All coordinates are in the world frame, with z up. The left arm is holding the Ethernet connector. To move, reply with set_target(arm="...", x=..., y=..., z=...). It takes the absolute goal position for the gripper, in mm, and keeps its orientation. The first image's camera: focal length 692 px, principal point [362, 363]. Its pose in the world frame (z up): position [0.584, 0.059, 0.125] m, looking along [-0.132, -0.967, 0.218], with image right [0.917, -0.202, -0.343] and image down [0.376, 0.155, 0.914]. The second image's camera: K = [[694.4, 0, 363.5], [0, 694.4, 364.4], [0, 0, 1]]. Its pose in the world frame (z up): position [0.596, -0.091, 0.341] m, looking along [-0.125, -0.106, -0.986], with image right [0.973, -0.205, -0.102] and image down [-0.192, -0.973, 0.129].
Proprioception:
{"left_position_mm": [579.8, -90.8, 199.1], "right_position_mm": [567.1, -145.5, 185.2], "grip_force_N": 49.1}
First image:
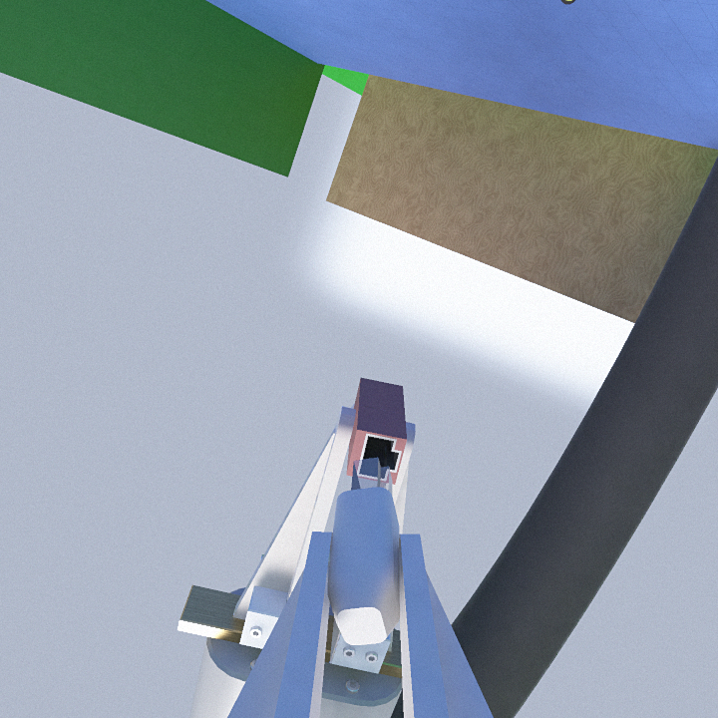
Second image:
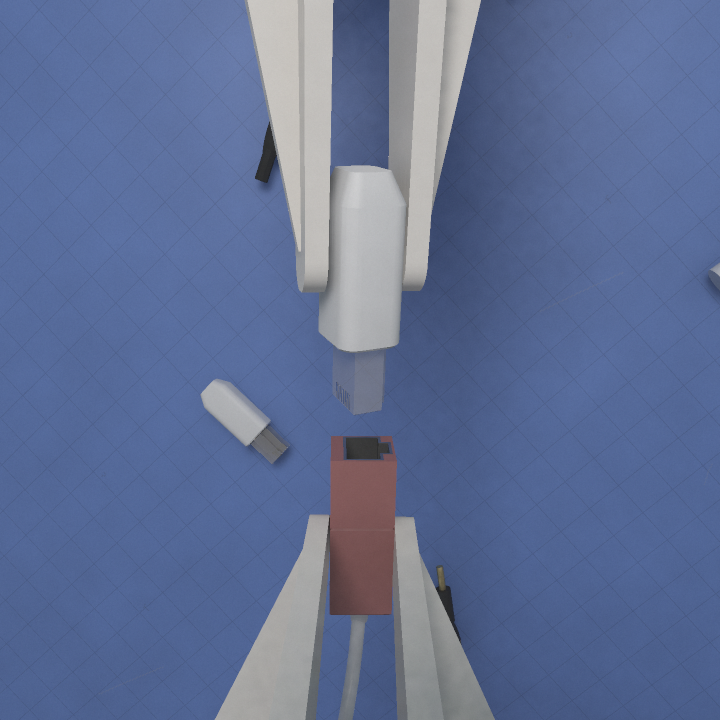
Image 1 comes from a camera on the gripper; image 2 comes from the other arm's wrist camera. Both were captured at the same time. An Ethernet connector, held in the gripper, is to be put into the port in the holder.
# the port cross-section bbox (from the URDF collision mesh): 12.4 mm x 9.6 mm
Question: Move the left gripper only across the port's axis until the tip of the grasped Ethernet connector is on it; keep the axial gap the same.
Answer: set_target(arm="left", x=581.3, y=-91.2, z=198.9)

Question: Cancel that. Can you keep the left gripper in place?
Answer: set_target(arm="left", x=579.8, y=-90.8, z=199.1)

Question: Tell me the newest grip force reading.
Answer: 49.1 N
